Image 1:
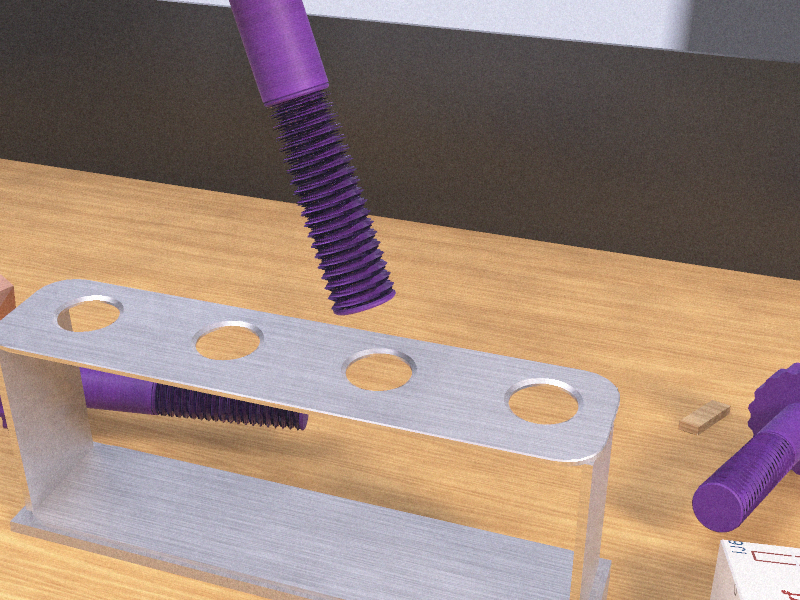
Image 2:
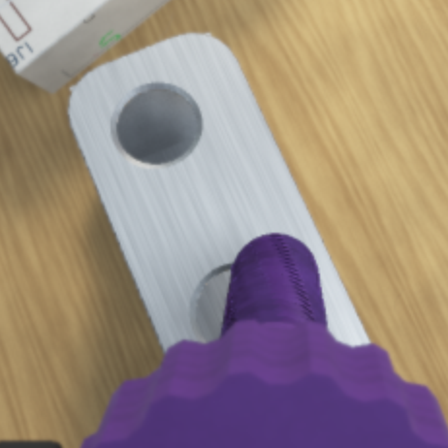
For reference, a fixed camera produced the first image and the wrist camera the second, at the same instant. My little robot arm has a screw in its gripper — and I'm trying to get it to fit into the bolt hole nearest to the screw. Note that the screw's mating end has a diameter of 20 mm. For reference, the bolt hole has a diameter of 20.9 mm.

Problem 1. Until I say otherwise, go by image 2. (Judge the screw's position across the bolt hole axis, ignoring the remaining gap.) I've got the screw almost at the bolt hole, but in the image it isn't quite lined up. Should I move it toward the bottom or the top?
bottom

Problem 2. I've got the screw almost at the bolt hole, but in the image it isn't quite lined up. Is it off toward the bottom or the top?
top
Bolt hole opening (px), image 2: (238, 310)
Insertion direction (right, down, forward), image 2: [-0.09, 0.35, 0.93]
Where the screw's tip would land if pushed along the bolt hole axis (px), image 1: (367, 385)
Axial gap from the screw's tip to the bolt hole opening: 29 mm
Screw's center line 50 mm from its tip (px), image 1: (311, 140)

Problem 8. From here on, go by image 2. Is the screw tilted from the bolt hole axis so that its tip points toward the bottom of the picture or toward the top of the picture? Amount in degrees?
Up, 25°

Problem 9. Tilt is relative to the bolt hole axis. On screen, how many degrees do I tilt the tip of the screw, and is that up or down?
25°, down
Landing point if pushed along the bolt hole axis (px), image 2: (273, 295)
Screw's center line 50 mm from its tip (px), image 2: (274, 352)
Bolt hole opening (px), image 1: (378, 369)
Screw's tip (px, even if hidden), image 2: (275, 274)
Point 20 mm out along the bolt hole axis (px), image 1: (377, 314)
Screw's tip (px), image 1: (365, 304)

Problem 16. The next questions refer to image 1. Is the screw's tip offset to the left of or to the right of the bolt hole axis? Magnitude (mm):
Left, 4 mm
